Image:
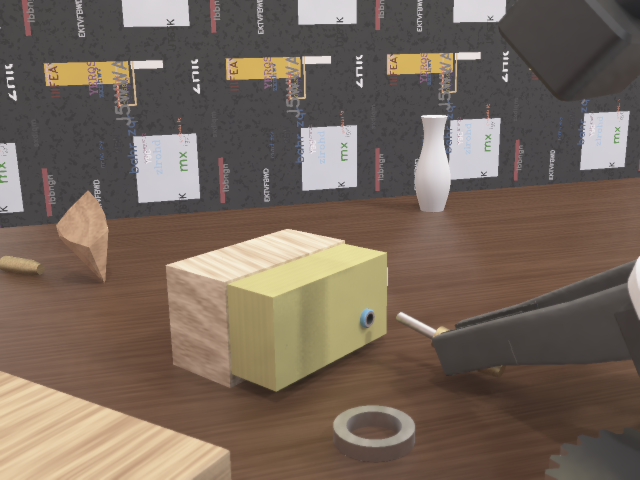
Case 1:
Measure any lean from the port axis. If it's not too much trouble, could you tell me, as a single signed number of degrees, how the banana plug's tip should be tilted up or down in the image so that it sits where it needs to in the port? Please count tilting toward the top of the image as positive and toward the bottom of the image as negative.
-11.5°
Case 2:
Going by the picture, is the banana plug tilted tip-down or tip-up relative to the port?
tip-up
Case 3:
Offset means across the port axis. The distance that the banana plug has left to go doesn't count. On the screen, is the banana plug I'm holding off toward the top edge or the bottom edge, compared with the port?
top
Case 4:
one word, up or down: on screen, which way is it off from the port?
up
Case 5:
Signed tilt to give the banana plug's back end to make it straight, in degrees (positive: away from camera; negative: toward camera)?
-6.3°
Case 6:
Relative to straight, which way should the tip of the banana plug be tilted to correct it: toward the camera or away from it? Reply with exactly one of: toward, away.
away
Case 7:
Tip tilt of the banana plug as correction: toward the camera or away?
As correction, the tip should be tilted 6.3° away from the camera.
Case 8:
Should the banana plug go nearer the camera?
Yes
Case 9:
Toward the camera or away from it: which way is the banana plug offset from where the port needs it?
Away
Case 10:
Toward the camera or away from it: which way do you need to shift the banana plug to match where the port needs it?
Toward
